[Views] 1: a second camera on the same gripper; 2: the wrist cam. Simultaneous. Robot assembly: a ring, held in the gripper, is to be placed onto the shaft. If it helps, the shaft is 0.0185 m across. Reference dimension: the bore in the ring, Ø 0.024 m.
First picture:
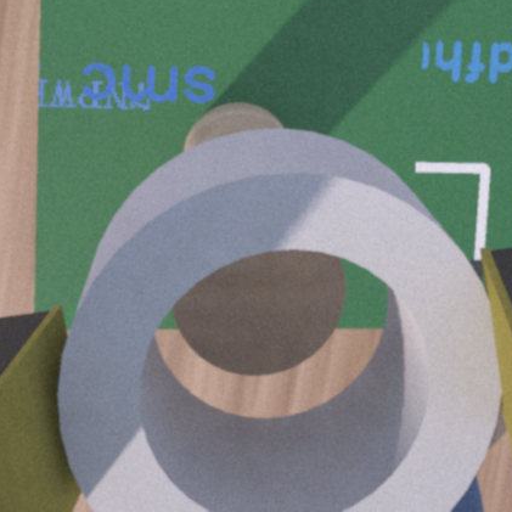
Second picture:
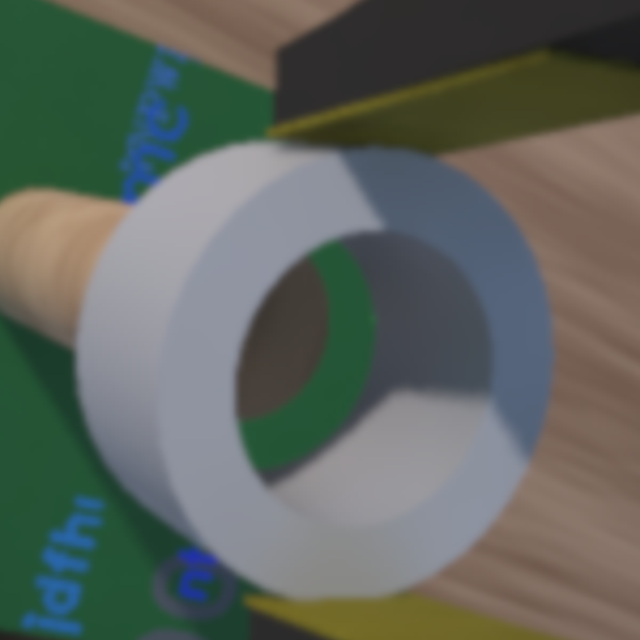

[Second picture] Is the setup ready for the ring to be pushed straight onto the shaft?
Yes. It's lined up and straight, so slide it straight on.
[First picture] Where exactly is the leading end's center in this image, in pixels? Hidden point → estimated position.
(271, 305)
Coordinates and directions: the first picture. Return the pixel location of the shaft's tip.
(259, 292)
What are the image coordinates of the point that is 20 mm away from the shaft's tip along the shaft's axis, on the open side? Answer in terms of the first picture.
(273, 381)
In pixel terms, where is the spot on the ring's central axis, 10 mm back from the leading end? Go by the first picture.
(279, 348)
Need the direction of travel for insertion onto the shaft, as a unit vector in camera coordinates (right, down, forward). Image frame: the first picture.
[-0.13, -0.11, 0.98]
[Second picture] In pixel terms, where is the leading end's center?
(263, 343)
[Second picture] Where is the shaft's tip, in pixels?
(244, 325)
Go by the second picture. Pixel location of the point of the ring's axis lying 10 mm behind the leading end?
(318, 362)
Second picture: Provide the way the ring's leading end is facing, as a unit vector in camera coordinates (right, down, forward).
[-0.40, -0.13, 0.91]
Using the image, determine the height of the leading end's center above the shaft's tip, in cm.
0.41
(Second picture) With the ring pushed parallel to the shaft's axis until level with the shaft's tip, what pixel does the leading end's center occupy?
(243, 335)
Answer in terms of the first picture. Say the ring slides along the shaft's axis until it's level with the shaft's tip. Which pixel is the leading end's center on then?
(268, 290)
